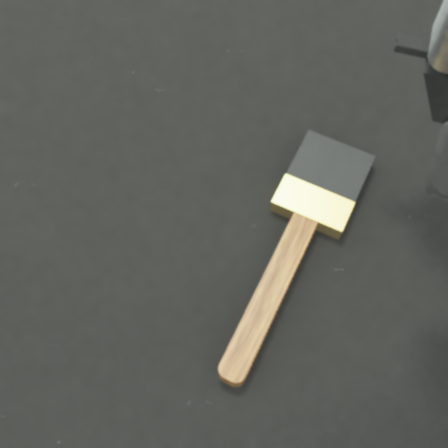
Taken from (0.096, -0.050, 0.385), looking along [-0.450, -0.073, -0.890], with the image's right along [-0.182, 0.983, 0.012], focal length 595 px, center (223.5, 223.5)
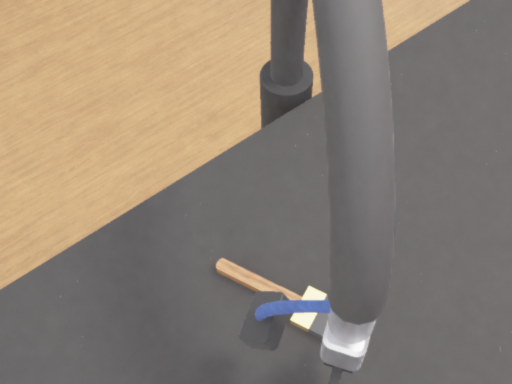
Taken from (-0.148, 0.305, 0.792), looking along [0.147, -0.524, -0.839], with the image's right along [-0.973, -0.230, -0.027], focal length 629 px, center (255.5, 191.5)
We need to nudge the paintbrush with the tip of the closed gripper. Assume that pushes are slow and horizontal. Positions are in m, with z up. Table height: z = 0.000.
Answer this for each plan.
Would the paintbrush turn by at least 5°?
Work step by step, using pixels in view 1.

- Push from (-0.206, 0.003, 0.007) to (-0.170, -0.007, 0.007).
Center of mass: (303, 224)
Path: (354, 118) to (337, 153)
The line of the push goes through the center of mass.
That leaves almost no lever to turn it.
Answer: No
